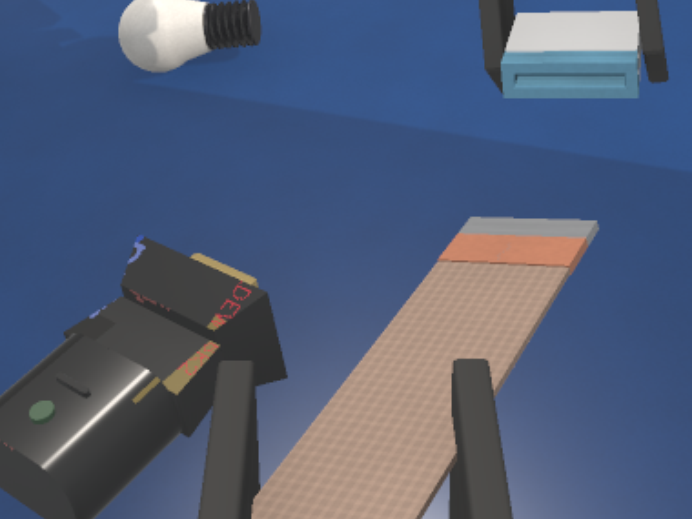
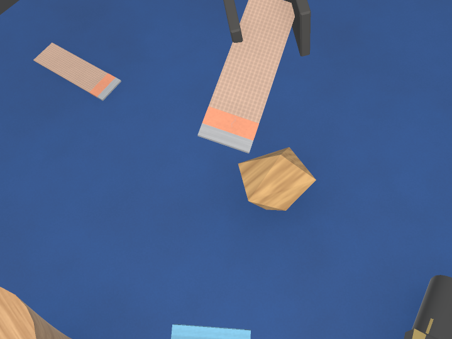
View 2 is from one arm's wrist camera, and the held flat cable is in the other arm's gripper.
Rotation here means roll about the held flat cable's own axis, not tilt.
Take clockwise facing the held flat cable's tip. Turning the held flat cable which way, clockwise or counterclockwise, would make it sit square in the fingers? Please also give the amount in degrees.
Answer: 15.2 degrees counterclockwise

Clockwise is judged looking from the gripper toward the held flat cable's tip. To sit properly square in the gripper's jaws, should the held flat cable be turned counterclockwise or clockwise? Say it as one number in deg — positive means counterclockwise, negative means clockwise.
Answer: -15.2
